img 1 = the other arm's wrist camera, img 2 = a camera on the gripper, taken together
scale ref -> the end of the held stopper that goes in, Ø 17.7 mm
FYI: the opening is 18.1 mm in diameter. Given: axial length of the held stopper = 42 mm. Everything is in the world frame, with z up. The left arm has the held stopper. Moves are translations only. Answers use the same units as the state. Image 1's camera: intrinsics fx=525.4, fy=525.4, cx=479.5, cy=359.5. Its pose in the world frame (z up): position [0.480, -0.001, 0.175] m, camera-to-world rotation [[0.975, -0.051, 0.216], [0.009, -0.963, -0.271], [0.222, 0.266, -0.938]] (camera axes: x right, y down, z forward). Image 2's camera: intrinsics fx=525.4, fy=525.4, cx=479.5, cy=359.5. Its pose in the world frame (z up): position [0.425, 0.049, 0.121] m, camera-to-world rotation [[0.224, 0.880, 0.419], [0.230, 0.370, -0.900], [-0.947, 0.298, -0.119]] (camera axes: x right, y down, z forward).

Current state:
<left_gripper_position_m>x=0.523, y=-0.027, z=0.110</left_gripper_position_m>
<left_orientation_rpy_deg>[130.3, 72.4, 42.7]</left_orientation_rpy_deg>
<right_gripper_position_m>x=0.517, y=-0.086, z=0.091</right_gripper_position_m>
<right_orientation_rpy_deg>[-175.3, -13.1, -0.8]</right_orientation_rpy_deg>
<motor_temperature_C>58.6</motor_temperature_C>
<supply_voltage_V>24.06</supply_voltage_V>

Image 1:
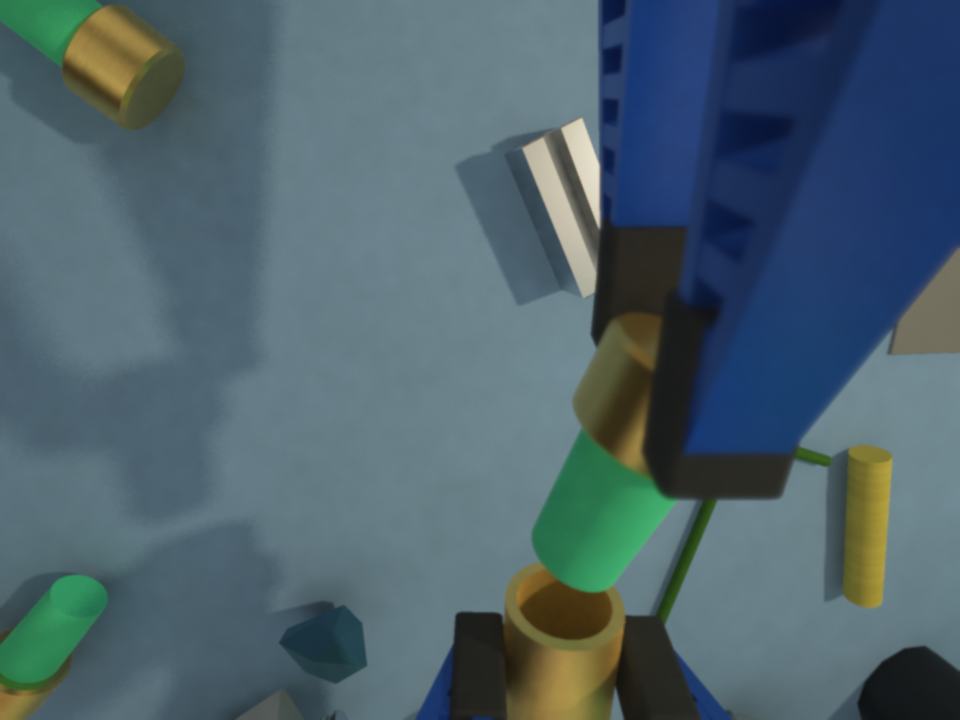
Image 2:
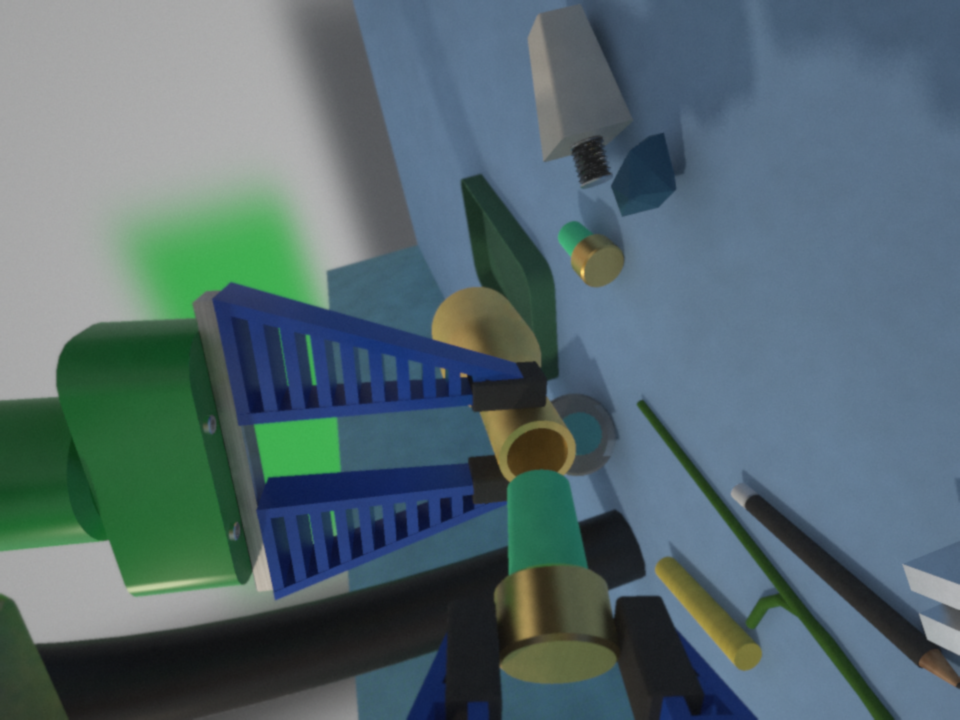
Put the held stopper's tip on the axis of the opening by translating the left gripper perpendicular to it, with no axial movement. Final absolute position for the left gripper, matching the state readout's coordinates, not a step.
x=0.524, y=-0.027, z=0.106

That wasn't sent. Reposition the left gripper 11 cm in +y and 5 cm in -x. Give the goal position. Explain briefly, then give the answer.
Now at x=0.523, y=-0.027, z=0.110
Move by x=-0.050, y=0.110, z=0.000
x: 0.523 - 0.050 = 0.473
y: -0.027 + 0.110 = 0.083
z: 0.110 + 0.000 = 0.110
=> x=0.473, y=0.083, z=0.110
